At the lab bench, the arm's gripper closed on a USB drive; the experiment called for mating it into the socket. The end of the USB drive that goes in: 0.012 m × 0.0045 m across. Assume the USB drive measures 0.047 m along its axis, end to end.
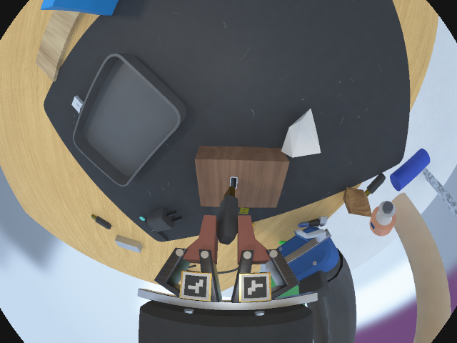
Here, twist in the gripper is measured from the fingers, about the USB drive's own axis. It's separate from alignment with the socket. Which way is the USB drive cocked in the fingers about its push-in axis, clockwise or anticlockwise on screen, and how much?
clockwise, 29°
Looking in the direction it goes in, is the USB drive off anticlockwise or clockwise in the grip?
clockwise
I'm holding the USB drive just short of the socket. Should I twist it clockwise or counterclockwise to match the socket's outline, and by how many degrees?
Counterclockwise, 26 degrees.
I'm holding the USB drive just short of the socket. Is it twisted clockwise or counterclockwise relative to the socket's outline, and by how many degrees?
Clockwise, 26 degrees.
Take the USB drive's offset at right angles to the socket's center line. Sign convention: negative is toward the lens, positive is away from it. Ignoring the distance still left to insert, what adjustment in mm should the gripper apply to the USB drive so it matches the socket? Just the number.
6
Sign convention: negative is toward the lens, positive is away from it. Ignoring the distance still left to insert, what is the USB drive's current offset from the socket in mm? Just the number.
-6
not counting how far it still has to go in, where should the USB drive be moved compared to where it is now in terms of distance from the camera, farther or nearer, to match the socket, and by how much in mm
farther, 6 mm
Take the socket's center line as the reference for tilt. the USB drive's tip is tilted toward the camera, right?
no
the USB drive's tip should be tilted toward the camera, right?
yes
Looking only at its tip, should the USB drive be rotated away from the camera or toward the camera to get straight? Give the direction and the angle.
Toward the camera, 2°
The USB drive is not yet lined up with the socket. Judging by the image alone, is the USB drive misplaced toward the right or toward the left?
Toward the left
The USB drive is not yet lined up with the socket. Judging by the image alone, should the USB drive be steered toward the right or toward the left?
Toward the right
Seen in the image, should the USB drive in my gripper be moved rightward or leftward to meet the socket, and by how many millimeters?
Rightward, 4 mm
